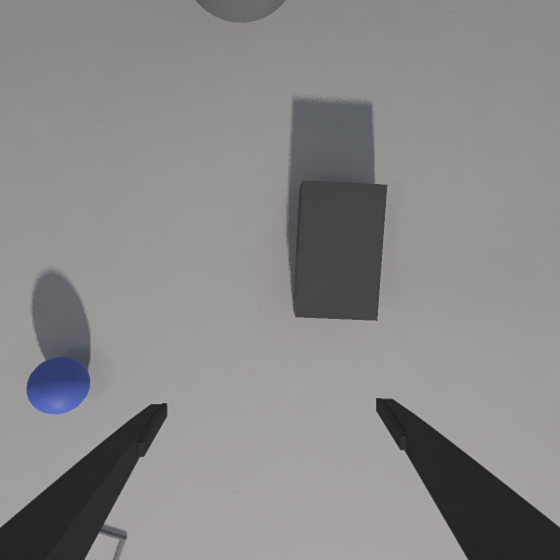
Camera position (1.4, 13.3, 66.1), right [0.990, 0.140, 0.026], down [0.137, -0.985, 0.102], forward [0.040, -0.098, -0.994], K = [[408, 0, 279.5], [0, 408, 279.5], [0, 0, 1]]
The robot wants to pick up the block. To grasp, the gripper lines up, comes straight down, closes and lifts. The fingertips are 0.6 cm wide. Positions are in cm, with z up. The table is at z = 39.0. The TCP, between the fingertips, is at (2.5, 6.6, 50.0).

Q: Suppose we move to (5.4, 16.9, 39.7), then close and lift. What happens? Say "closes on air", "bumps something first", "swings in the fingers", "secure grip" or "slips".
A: secure grip
